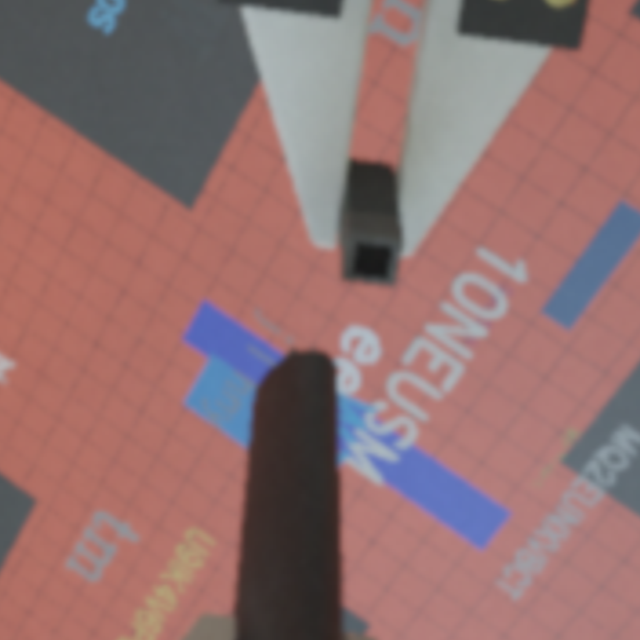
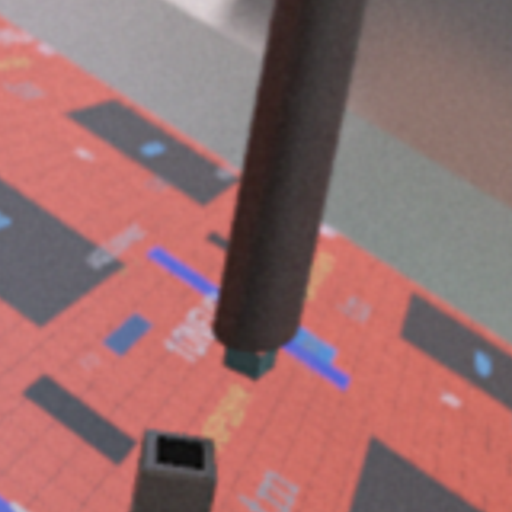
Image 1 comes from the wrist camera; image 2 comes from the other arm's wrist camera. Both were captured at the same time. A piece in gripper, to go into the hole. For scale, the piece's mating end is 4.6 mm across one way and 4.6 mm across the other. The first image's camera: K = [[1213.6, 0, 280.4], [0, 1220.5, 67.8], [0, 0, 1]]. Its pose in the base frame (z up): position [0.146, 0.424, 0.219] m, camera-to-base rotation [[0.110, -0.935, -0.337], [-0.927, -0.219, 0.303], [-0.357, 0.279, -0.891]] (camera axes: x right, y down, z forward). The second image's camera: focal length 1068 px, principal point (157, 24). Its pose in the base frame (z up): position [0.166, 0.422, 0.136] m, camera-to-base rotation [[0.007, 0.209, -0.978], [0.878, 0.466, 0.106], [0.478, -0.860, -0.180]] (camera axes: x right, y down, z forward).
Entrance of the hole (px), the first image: (372, 261)
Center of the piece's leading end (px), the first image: (295, 366)
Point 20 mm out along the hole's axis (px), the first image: (379, 346)
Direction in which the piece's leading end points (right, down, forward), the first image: [0.03, -0.34, 0.94]
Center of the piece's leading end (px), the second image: (248, 367)
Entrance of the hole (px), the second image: (180, 452)
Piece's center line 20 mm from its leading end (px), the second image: (280, 204)
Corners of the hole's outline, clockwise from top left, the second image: (156, 434), (203, 441), (205, 471), (155, 463)
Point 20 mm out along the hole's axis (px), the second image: (214, 267)
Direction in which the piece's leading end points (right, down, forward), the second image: [-0.16, 0.97, 0.20]
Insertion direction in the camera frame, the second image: [-0.16, 0.97, 0.20]
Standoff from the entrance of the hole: 1.3 mm
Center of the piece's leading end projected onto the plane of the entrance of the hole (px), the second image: (245, 378)
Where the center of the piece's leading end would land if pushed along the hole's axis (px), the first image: (295, 360)
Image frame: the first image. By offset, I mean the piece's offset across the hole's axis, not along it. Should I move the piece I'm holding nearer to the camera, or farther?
I should move it nearer.
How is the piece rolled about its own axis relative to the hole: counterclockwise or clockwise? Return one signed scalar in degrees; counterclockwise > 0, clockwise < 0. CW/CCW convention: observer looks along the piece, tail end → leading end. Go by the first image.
-33.3
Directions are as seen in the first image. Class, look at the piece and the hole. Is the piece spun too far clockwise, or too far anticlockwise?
clockwise
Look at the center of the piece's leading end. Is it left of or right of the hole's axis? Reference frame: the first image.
Left
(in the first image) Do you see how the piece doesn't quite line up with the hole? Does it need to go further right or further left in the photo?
It needs to go further right.
